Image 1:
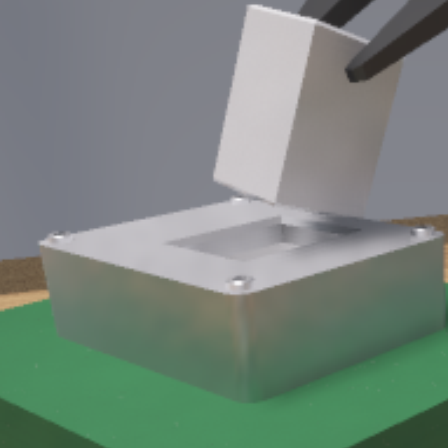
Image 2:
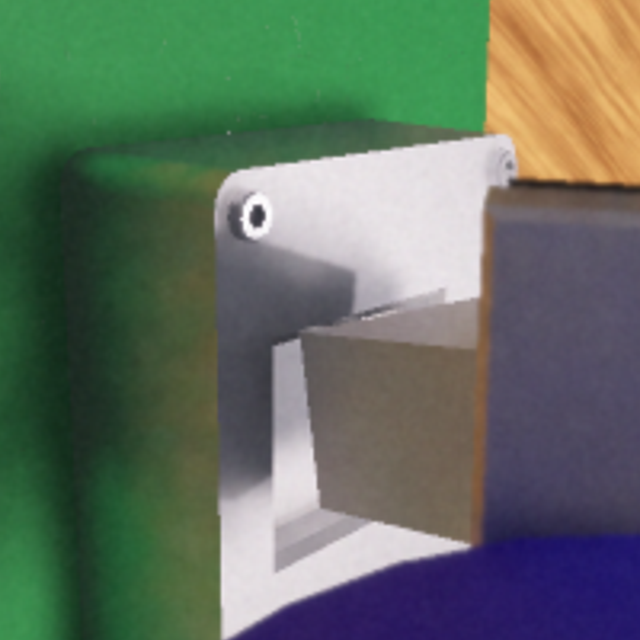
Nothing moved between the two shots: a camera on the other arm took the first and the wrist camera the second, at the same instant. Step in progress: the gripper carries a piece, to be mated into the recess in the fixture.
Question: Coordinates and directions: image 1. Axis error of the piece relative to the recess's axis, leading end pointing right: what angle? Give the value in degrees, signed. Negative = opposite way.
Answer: -18
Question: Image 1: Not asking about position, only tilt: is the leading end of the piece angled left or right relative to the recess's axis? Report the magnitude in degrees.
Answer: Left, 18 degrees
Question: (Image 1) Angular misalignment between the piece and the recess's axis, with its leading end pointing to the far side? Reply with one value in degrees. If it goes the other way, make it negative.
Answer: -4
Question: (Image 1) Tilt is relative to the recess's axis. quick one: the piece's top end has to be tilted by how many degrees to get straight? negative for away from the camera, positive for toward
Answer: +4°
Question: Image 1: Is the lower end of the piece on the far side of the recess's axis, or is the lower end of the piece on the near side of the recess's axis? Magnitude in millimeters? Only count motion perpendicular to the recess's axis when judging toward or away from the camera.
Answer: Near side, 2 mm
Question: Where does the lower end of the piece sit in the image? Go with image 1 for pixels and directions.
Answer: [289, 202]
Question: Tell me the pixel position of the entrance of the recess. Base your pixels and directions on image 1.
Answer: [264, 236]
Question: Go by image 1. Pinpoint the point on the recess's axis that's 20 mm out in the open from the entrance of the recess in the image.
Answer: [256, 158]
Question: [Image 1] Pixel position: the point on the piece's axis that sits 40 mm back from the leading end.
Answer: [326, 40]
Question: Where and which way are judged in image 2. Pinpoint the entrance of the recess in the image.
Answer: [365, 421]
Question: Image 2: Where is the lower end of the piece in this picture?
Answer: [401, 396]
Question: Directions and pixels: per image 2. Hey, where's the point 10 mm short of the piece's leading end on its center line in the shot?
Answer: [448, 403]
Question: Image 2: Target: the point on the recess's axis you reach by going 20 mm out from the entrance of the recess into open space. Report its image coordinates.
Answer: [482, 448]
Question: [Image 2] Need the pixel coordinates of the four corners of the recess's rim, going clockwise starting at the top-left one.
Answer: [281, 349], [439, 300], [433, 479], [282, 557]
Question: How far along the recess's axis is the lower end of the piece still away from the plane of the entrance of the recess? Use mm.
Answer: 9 mm
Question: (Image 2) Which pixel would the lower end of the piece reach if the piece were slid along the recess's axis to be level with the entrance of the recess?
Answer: [348, 385]
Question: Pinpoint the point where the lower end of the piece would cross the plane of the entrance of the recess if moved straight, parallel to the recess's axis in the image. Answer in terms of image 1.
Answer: [292, 236]
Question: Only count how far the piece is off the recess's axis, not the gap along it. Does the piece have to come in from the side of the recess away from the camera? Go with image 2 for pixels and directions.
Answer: No
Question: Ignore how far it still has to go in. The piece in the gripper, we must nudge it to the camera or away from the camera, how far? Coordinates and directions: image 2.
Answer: Away from the camera, 6 mm.
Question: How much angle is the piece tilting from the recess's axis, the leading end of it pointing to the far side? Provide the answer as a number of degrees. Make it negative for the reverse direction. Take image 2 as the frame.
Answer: 18
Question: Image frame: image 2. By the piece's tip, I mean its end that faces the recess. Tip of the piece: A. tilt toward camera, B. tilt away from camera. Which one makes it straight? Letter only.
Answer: A
